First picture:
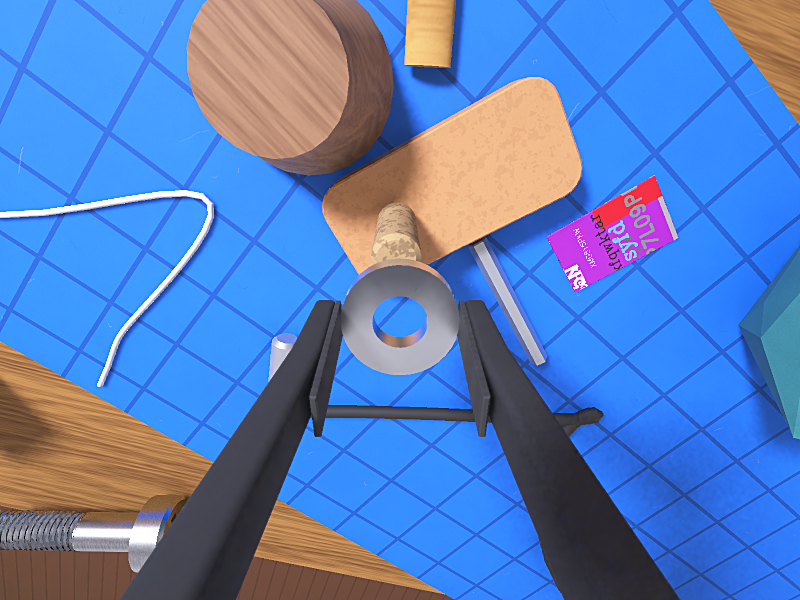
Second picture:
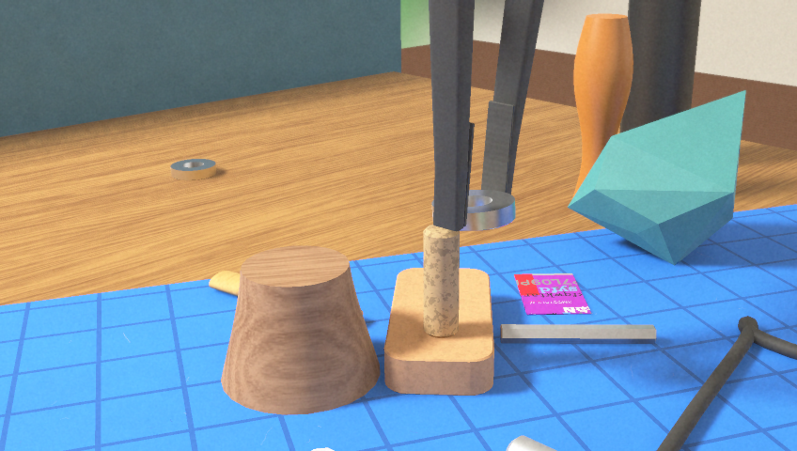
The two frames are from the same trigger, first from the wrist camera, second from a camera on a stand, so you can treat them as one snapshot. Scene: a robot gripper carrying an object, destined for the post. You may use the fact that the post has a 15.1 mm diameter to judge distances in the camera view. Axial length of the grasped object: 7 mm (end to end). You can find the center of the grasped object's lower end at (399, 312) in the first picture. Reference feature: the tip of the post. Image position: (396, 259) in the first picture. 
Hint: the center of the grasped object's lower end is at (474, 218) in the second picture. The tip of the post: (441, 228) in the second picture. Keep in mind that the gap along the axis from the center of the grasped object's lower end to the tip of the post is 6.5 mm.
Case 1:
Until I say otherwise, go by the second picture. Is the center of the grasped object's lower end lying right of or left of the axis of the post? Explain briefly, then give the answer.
Leading end at (474, 218), post at (441, 228)
Gap along the axis ≈ 6.5 mm
Pushed straight on, it lands at (473, 233)
Its miss has a component of 32.4 px right
Scale that way ≈ 2.44 px/mm
Offset = 32.4 / 2.44 = 13.3 mm
Answer: Right
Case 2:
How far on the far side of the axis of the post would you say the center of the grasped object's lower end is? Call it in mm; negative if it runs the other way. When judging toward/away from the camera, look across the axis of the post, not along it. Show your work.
The second picture: leading end at (474, 218), post at (441, 228)
The first picture: leading end at (399, 312), post at (396, 259)
Let g be the gap along the axis, d the offset away from the second picture's camera, and s the offset to the right in the second picture
s ≈ 13.3 mm
In the second picture it looks 4.0 mm out along the axis: 0.94 g + 0.34 d - 0.01 s = 4.0
In the first picture it looks 1.4 mm across the axis (right is positive): 0.87 d + 0.49 s = 1.4
Solving: g = 6.5 mm, d = -5.9 mm
Answer: -5.9
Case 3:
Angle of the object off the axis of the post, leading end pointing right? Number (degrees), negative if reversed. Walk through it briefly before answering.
Leading end at (474, 218)
10 mm back along its center line: (472, 194)
If it were straight, that would be at (474, 195)
The difference has a component of 1.6 px left
At about 2.5 px/mm, that's 1.6 / 2.5 = 0.6 mm
Its rear end leans asin(0.6 / 10) = 3° that way, so its leading end points right
Answer: 3
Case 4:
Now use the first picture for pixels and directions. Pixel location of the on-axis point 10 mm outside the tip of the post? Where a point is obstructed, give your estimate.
(395, 271)
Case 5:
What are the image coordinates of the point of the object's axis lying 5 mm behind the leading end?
(400, 319)
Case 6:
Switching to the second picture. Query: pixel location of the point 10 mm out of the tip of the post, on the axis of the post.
(441, 205)
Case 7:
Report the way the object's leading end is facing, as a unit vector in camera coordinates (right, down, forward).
[0.08, 0.95, 0.30]
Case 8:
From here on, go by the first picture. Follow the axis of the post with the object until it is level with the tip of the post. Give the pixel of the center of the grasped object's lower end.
(399, 303)
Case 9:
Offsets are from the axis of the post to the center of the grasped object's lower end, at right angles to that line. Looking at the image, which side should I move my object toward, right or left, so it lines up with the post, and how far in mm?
Left, 1.2 mm
